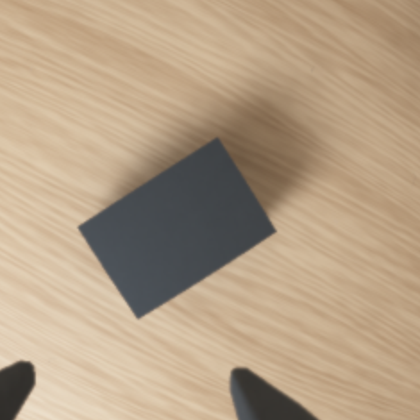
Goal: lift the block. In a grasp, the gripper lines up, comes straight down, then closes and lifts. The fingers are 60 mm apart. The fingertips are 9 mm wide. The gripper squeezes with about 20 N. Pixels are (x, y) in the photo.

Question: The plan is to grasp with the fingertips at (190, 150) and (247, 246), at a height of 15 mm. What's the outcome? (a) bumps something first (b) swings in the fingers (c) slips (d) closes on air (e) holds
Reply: e
